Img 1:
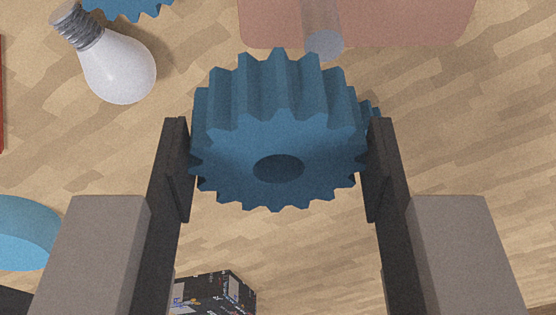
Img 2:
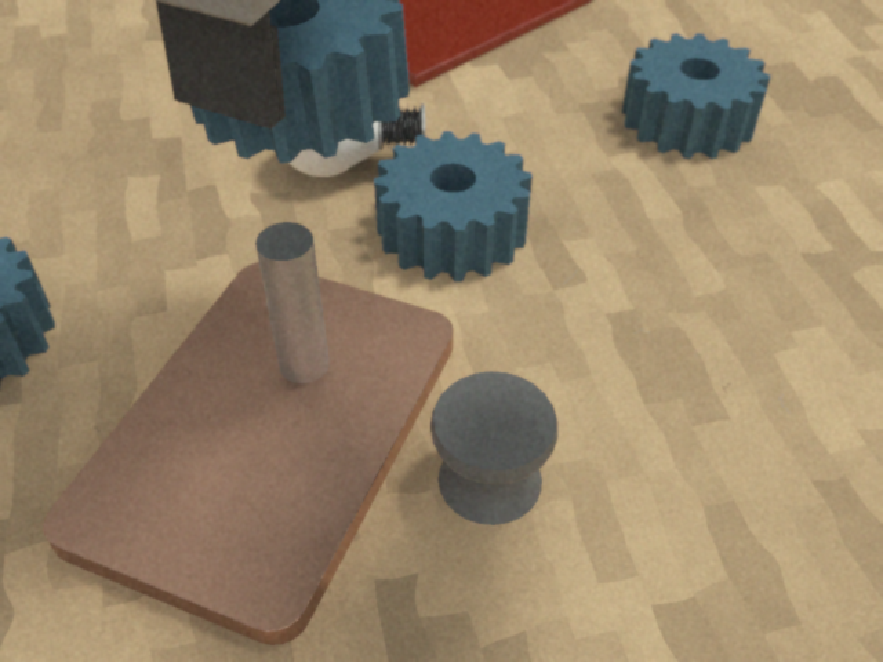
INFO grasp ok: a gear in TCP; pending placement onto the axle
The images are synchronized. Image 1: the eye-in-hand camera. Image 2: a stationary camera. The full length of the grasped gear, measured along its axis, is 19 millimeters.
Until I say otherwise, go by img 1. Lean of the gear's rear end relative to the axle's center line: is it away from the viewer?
yes
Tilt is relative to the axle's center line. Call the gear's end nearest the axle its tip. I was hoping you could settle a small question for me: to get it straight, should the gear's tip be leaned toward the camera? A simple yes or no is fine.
No
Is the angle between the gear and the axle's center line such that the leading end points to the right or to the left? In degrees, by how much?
1 deg left
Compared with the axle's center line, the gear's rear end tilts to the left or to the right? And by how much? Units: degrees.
1 deg right
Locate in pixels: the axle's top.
[324, 46]
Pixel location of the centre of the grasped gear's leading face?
[274, 111]
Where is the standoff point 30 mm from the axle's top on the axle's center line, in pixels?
[334, 118]
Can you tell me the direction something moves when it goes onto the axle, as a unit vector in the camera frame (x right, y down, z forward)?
[-0.02, -0.79, 0.62]
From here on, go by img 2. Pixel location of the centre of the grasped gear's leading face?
[301, 95]
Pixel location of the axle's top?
[284, 241]
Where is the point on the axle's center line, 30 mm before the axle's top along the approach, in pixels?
[265, 122]
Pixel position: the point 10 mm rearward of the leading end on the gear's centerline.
[293, 51]
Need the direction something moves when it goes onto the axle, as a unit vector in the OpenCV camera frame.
[0.00, 0.67, 0.74]
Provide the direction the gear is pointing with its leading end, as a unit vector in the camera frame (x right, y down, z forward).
[0.05, 0.66, 0.75]
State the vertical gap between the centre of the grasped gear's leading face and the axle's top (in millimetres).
26.1
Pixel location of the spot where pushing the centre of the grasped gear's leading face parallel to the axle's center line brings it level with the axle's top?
[314, 196]
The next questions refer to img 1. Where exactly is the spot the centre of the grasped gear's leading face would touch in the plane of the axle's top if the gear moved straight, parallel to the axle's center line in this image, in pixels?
[273, 50]
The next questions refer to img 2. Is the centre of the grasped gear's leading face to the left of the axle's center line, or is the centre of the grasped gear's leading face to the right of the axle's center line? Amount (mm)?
7.7 mm right
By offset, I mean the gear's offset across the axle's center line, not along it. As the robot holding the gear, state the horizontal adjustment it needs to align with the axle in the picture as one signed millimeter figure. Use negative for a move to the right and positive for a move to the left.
+7.7 mm
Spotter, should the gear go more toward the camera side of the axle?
Yes
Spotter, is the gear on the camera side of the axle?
No
